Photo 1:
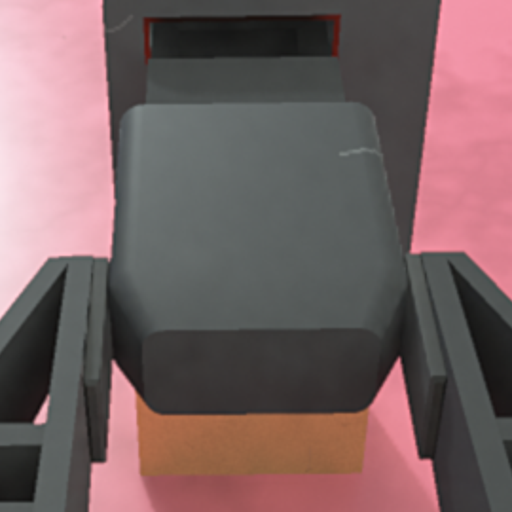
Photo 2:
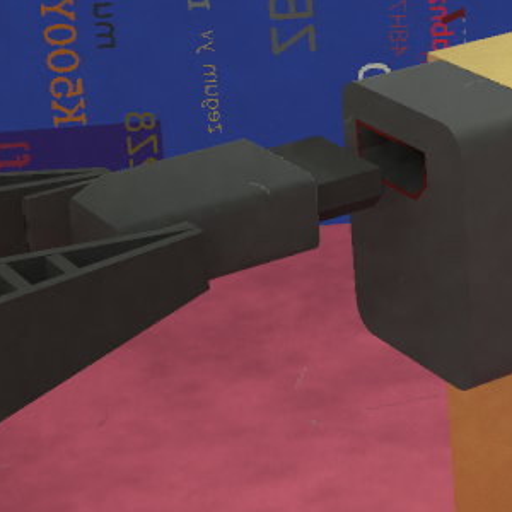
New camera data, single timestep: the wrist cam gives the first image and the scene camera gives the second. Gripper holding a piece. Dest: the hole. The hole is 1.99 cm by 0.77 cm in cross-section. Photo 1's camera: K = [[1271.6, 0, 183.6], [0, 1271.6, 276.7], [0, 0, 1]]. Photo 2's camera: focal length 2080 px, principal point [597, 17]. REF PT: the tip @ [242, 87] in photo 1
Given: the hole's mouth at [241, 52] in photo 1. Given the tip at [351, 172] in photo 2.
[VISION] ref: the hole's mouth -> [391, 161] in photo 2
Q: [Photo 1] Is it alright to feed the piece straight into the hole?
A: Yes. It's lined up and straight, so guide it straight in.
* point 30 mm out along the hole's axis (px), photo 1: [252, 218]
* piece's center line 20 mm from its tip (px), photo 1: [249, 200]
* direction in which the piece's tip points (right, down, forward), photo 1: [0.00, -0.64, 0.77]
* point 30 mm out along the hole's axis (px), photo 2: [222, 208]
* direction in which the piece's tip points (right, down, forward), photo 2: [0.80, -0.20, 0.57]
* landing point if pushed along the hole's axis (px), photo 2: [390, 161]
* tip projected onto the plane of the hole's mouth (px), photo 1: [240, 52]
